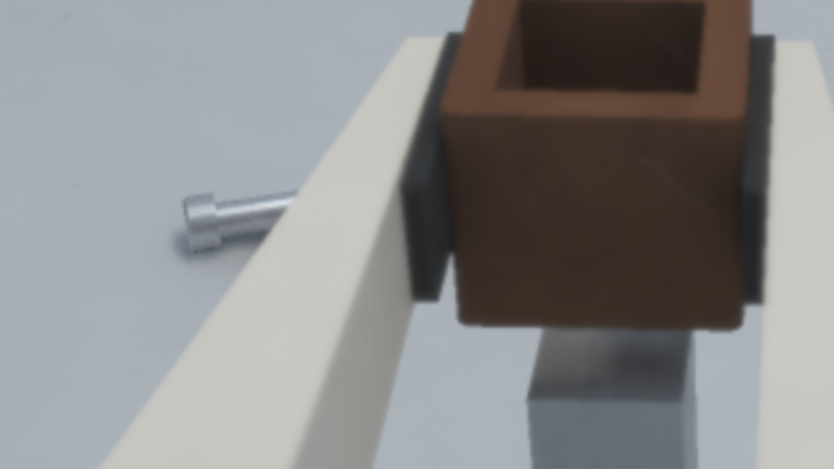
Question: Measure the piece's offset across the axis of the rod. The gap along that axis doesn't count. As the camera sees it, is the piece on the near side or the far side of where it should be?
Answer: the far side
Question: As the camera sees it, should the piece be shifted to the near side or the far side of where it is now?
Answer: the near side
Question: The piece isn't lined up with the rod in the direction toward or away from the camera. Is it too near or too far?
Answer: Too far
